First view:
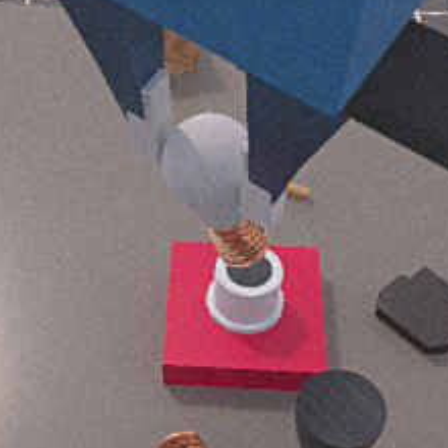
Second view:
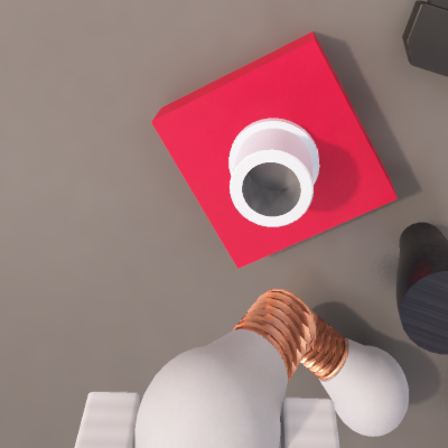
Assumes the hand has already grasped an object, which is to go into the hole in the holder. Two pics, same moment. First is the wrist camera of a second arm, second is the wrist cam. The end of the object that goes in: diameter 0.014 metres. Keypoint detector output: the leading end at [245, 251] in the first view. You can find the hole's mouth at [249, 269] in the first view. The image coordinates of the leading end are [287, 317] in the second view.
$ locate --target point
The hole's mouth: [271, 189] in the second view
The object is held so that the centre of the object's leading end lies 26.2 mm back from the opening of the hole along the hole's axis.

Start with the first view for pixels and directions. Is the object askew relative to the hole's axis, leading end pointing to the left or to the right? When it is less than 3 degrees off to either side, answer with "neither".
Right
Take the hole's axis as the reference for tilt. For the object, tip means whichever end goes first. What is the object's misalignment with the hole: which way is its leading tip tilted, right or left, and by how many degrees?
Right, 23 degrees
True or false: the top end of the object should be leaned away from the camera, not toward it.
False
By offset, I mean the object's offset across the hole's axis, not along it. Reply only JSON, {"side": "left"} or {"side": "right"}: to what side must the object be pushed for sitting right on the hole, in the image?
{"side": "right"}
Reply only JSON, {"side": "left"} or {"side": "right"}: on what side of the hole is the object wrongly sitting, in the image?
{"side": "left"}
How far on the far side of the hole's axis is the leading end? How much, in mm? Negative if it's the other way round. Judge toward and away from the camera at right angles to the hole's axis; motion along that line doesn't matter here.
-15.8
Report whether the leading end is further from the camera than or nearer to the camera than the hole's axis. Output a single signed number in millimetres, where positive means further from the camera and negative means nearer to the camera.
-15.8
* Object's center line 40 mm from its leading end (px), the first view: [194, 124]
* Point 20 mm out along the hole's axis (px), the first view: [255, 225]
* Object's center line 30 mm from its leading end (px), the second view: [204, 432]
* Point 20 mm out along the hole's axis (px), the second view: [267, 233]
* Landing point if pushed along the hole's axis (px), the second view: [289, 245]
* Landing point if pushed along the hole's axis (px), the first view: [238, 309]
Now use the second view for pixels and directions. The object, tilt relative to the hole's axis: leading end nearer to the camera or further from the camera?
Nearer
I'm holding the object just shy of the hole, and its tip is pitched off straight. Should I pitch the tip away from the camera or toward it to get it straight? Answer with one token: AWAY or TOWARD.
AWAY
